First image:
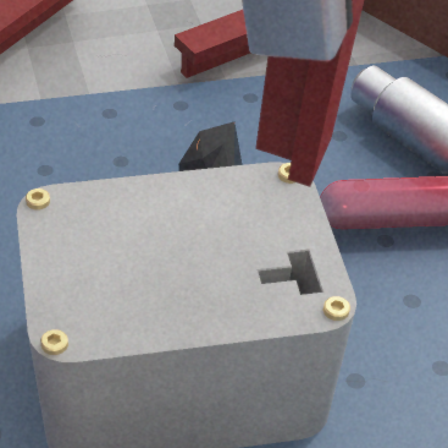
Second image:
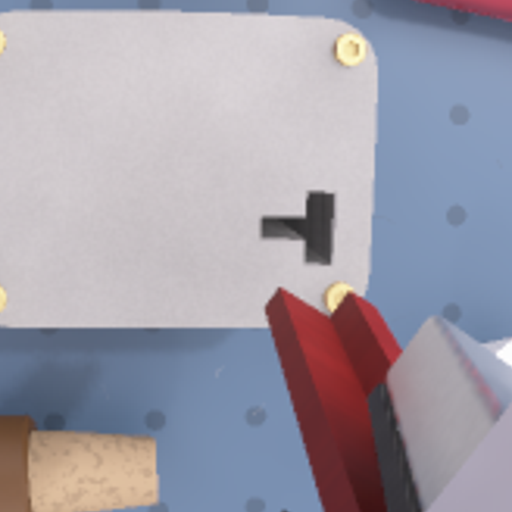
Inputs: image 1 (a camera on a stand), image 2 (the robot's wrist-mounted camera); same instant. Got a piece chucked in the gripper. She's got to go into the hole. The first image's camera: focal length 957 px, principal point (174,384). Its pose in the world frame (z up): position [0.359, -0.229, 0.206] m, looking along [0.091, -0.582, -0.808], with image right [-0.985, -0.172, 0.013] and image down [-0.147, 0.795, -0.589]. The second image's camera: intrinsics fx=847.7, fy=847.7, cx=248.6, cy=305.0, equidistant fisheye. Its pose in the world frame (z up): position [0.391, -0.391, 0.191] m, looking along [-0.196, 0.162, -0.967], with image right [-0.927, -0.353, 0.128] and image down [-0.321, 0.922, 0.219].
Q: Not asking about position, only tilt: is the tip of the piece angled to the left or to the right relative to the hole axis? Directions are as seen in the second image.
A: right

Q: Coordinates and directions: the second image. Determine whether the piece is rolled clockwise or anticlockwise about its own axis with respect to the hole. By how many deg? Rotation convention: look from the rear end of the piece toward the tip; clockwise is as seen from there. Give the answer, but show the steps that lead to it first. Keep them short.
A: Across its tip, its midline runs from (283,357) to (338,282)
Matched to the hole, that would run from (307,363) to (314,275)
So it's rolled about 32° clockwise
So: clockwise, 32 degrees

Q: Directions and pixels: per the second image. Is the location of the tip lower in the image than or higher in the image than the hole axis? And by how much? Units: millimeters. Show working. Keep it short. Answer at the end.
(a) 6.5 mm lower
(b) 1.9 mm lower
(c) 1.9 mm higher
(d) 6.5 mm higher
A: Tip at (310,320), hole at (297,228)
Gap along the axis ≈ 41.8 mm
Pushed straight in, it lands at (264,265)
Its miss has a component of 36.1 px toward the bottom of the picture
Scale that way ≈ 5.54 px/mm
Offset = 36.1 / 5.54 = 6.5 mm
So: a

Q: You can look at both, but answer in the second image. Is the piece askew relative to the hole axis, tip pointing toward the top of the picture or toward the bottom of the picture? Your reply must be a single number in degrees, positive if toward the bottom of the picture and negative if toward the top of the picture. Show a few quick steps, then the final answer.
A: Tip at (310,320)
30 mm back along its center line: (358,439)
If it were straight, that would be at (371,393)
The difference has a component of 47.2 px toward the bottom of the picture
At about 9.52 px/mm, that's 47.2 / 9.52 = 5.0 mm
Its rear end leans asin(5.0 / 30) = 10° that way, so its tip points toward the top of the picture
So: -10

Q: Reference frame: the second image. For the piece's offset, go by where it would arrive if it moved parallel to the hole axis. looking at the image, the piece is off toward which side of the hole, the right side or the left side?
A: the left side

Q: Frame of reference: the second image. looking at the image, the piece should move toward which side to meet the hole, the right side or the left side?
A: the right side
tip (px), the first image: (289,152)
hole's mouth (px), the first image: (287,273)
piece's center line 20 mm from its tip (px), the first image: (303,74)
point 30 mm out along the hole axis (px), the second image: (335,256)
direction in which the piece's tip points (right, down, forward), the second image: [-0.10, -0.38, 0.92]
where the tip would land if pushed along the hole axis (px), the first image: (269,298)

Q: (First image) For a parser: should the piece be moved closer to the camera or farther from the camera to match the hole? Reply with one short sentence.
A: It should be moved farther from the camera.

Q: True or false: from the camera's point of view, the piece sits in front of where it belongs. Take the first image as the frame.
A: True
